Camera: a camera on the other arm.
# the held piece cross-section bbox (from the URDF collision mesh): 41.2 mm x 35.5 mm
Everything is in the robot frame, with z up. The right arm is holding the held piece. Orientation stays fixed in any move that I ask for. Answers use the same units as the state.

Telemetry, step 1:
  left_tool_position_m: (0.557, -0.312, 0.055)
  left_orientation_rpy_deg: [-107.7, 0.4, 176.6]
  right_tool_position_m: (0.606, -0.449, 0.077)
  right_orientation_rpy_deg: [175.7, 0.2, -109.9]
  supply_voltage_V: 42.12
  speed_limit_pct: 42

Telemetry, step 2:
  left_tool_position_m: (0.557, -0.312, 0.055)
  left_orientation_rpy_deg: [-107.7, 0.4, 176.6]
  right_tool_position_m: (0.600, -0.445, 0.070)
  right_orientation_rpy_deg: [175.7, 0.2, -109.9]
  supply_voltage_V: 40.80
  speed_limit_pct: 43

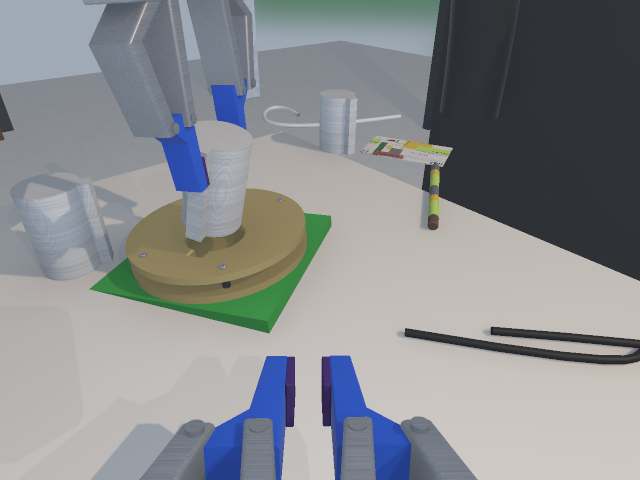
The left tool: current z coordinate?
0.055
